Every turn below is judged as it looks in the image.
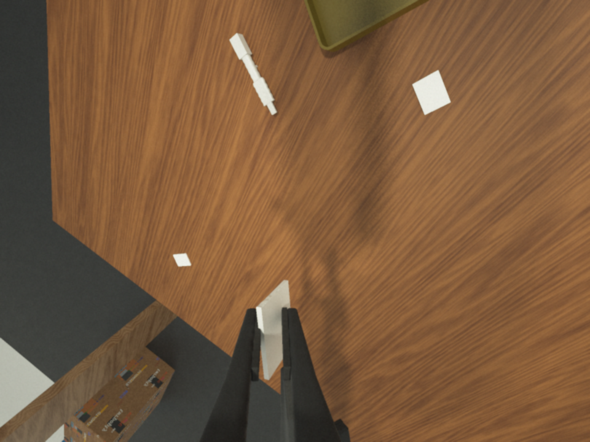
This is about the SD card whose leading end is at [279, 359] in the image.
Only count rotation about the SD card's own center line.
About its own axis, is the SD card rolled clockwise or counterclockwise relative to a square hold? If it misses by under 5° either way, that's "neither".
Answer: clockwise
